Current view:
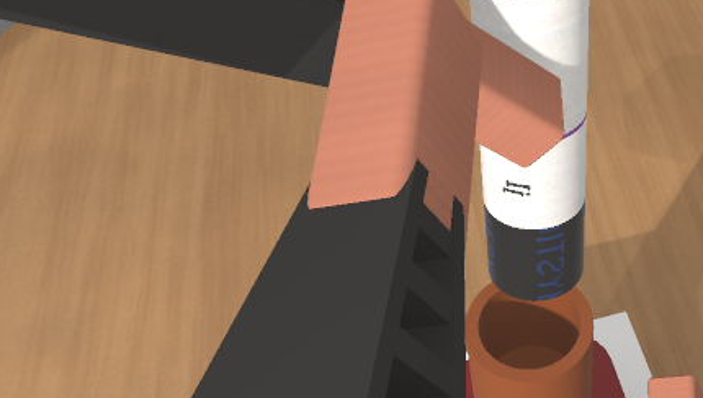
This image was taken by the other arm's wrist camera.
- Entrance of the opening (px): [529, 323]
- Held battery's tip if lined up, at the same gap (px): [527, 287]
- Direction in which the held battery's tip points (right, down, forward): [-0.01, 0.79, 0.61]
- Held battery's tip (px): [536, 267]
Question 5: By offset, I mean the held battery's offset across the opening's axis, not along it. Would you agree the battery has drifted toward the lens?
No
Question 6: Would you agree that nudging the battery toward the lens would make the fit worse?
No
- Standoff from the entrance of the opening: 9.7 mm
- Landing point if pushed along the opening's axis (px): [537, 303]
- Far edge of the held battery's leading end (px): [534, 234]
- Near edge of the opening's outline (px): [531, 369]
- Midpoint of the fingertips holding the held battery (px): [539, 52]
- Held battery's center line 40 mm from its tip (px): [530, 39]
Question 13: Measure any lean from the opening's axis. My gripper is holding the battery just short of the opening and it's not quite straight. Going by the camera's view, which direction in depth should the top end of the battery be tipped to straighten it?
Toward the camera
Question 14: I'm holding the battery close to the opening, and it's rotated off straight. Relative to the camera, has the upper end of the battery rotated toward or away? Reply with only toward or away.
away
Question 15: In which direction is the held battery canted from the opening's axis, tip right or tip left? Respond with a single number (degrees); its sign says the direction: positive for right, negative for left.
-1
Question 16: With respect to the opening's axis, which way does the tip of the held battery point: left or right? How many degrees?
Left, 1 degree
